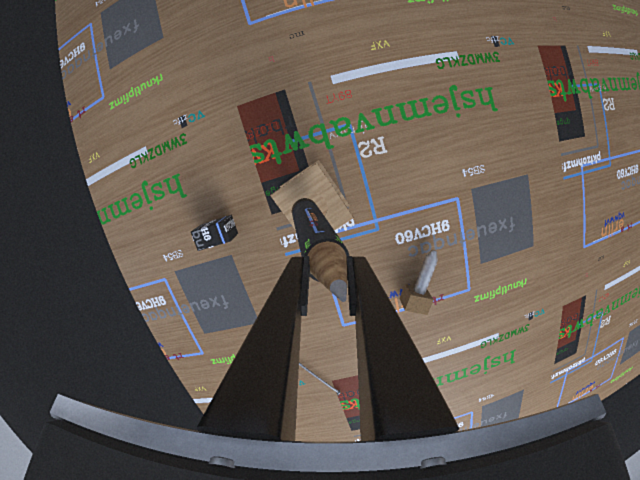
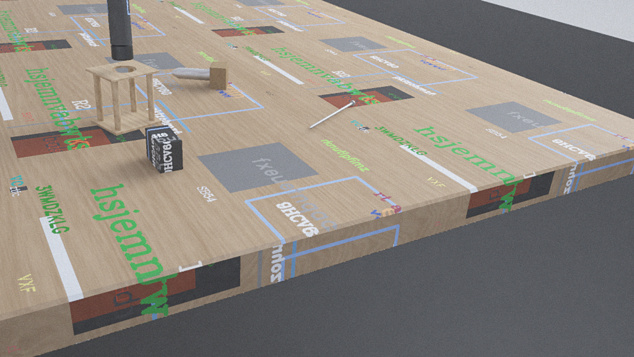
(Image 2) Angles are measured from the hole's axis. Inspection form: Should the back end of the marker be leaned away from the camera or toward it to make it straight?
The back end should be leaned 9° toward the camera.
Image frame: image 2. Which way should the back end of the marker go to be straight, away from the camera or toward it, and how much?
Toward the camera, 9 degrees.
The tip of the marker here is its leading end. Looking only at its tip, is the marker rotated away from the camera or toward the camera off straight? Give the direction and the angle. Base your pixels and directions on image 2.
Toward the camera, 9°
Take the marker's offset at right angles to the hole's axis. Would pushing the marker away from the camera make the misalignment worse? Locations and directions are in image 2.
No
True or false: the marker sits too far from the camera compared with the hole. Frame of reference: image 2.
False
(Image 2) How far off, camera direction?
4.3 mm too close to the camera.
